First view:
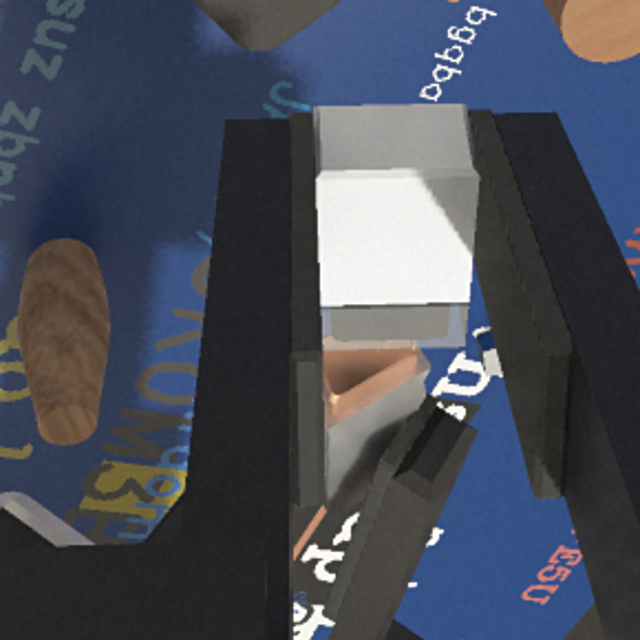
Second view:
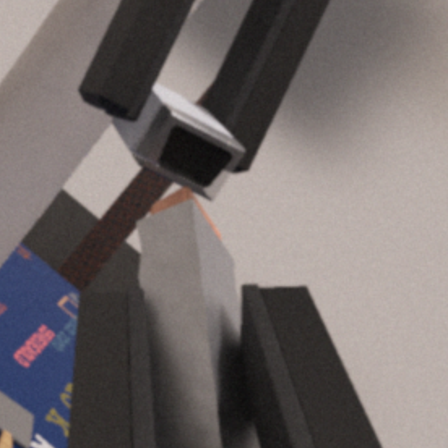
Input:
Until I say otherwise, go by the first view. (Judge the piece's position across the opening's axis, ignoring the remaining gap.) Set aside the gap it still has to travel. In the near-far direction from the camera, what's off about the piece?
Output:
It's too far from the camera.
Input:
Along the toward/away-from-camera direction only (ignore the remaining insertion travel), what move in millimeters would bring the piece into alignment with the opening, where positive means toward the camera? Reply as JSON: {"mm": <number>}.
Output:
{"mm": 6}
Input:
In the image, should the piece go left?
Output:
No
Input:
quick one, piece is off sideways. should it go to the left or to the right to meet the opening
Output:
to the right
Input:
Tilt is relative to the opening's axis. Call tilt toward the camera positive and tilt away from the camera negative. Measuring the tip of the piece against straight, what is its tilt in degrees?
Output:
+21°
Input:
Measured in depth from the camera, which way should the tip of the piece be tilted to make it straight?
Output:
Away from the camera
